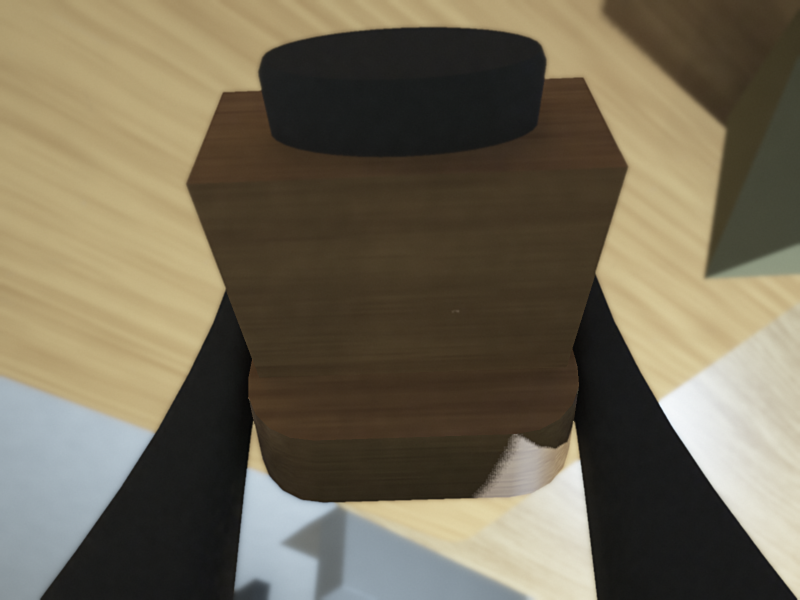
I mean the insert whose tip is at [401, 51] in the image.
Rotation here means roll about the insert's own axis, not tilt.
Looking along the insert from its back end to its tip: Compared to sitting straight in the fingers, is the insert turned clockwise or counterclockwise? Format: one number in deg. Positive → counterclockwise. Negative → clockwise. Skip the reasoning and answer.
-2
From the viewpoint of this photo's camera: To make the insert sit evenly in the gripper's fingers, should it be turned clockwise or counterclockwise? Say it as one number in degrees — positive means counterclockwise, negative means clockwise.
-2
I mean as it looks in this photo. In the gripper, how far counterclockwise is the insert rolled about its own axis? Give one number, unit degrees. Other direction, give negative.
+2
